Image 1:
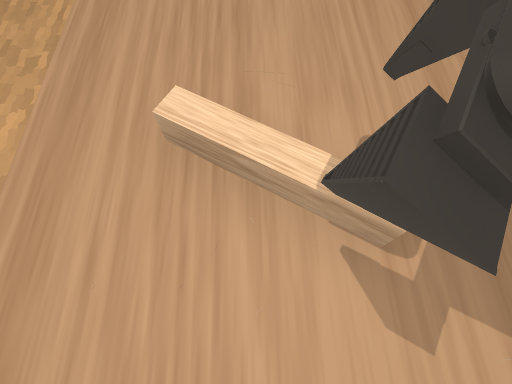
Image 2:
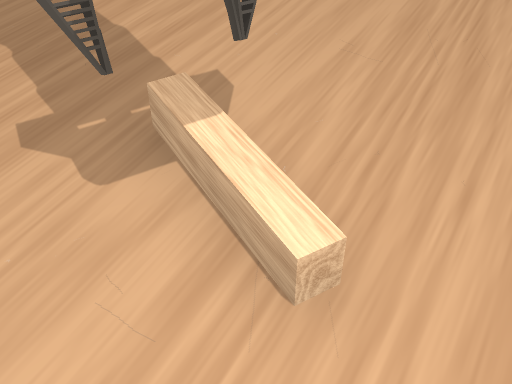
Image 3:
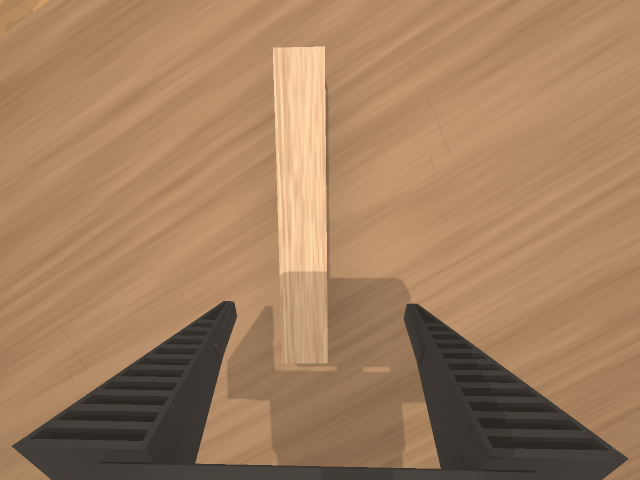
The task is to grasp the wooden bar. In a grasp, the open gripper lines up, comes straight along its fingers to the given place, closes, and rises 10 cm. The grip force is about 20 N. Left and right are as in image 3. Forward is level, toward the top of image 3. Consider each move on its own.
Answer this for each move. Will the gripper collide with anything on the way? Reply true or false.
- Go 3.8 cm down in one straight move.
false
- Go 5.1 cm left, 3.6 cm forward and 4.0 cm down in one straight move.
true
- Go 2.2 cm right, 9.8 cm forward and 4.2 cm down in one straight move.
true
